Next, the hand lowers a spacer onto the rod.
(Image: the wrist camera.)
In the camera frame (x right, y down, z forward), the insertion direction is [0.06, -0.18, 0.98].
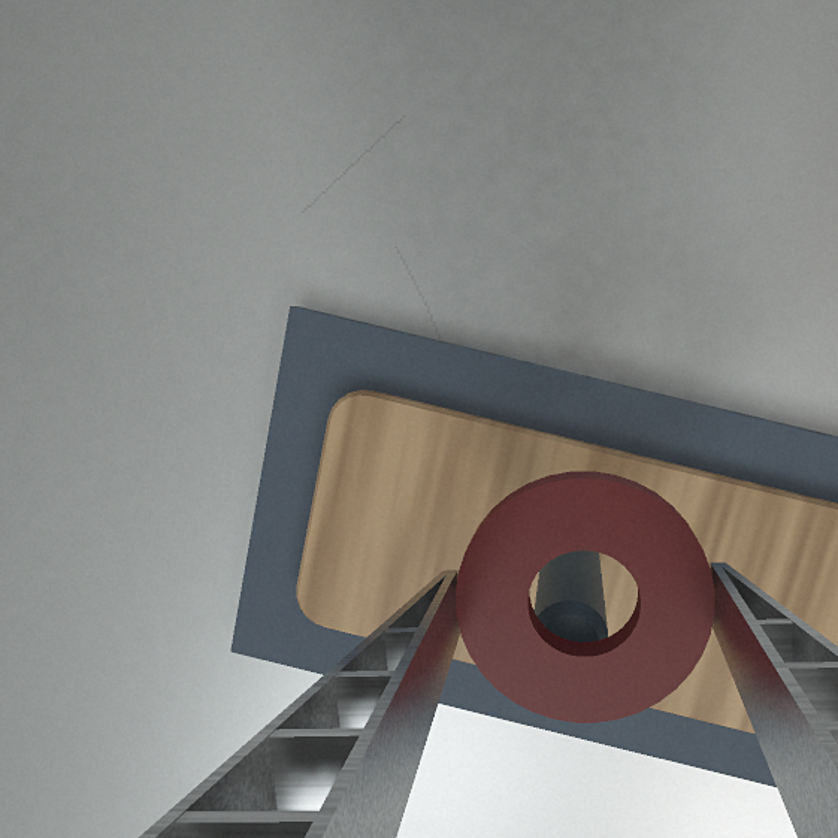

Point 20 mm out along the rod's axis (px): (569, 694)
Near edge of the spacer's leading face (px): (582, 470)
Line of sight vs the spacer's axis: 22 deg
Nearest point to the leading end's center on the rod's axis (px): (569, 642)
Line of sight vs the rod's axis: 25 deg
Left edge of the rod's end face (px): (541, 641)
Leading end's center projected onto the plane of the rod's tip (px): (583, 591)
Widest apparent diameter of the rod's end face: 57 px
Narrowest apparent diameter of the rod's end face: 53 px

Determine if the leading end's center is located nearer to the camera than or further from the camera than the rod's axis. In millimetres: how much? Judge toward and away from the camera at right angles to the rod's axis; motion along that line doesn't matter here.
Nearer, 10.2 mm

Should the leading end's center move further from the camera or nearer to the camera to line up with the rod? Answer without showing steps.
Further
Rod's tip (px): (569, 641)
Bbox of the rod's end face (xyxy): [541, 614, 598, 667]
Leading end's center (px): (583, 591)
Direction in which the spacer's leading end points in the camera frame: [0.06, -0.18, 0.98]
